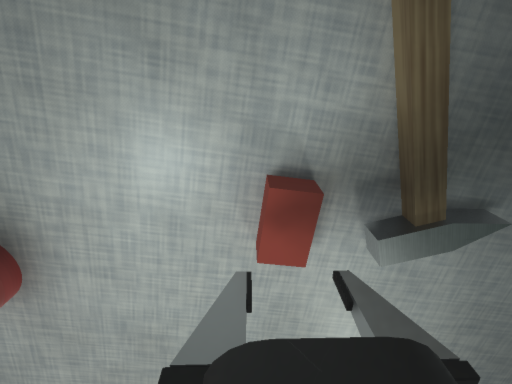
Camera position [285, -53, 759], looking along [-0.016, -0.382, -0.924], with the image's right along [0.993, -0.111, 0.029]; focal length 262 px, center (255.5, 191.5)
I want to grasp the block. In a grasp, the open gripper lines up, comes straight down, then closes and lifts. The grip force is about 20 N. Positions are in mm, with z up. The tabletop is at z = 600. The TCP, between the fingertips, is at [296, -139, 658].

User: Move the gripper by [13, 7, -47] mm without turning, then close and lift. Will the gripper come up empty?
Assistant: Yes.

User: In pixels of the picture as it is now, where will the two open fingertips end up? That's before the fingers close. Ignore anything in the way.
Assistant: [269, 213] and [330, 213]
